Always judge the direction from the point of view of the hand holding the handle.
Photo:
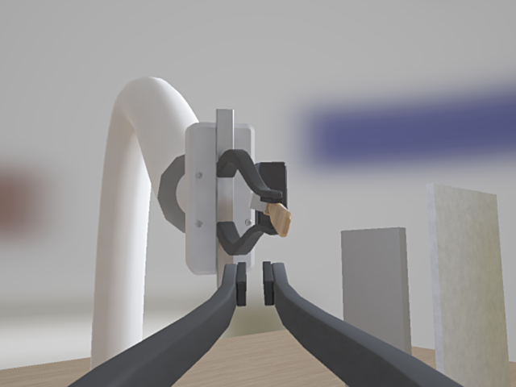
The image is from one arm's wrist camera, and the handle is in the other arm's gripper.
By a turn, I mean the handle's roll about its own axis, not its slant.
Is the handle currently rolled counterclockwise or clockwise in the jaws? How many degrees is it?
Counterclockwise, 14°
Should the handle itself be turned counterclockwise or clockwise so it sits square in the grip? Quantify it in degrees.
Clockwise, 14°
